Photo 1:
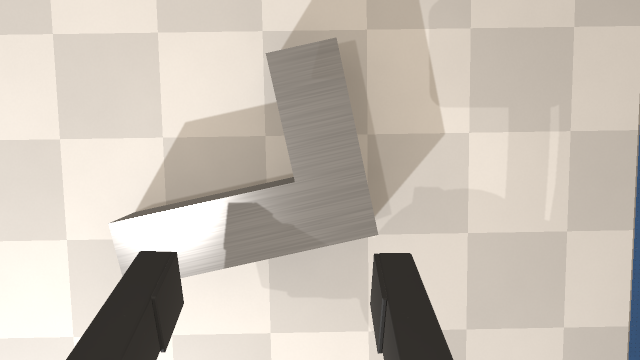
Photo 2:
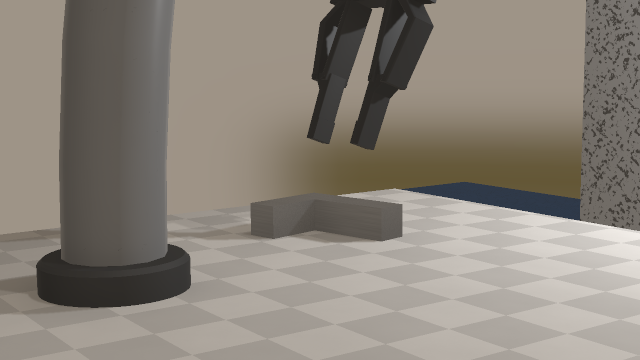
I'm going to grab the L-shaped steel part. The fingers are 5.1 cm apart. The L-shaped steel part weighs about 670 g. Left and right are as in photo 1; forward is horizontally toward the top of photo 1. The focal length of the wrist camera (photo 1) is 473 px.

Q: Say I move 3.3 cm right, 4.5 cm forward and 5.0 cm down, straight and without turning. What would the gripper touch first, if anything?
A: The L-shaped steel part

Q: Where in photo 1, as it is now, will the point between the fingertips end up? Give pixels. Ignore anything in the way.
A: [377, 117]

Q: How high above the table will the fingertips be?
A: 1.8 cm

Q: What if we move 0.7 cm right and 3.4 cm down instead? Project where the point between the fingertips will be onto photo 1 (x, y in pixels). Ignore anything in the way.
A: [306, 247]

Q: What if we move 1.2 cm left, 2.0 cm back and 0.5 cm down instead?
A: [236, 341]
